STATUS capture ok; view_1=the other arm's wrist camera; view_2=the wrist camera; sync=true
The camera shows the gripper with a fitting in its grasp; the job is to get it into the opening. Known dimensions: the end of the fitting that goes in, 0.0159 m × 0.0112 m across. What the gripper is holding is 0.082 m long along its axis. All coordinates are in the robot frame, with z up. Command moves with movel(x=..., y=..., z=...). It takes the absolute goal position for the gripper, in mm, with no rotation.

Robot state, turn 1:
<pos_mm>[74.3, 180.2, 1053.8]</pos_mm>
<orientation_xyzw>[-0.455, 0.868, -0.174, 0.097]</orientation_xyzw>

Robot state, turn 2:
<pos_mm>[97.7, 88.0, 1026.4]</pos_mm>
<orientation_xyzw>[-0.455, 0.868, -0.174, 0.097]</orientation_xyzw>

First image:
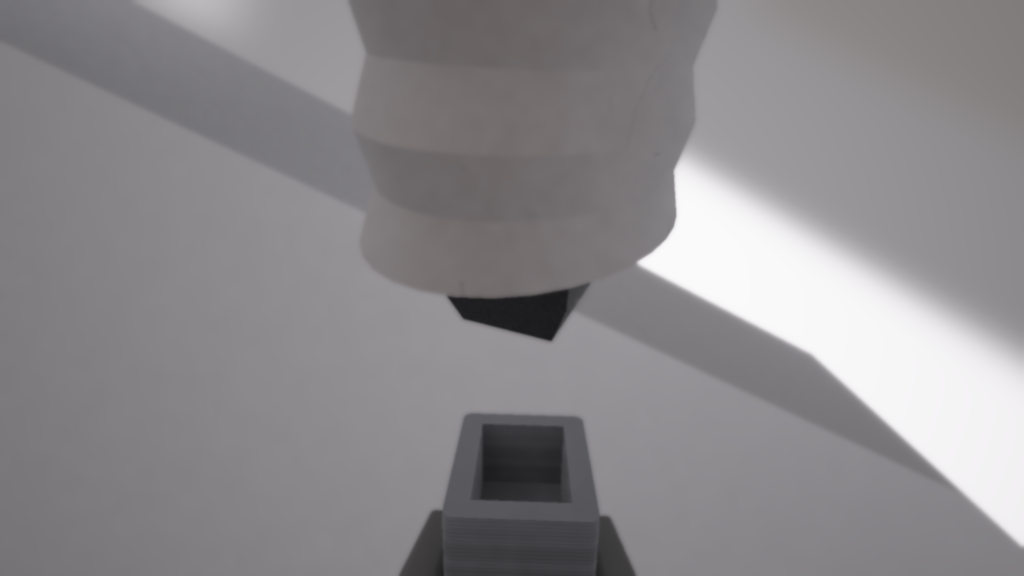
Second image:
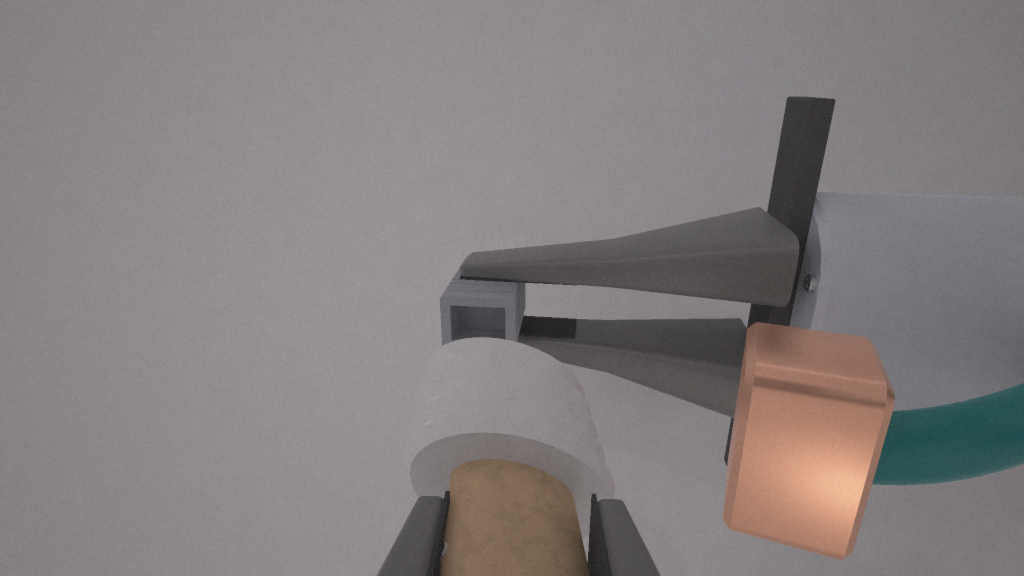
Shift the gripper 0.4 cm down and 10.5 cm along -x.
movel(x=-7.3, y=88.0, z=1022.4)
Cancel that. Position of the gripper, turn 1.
[74.3, 180.2, 1053.8]
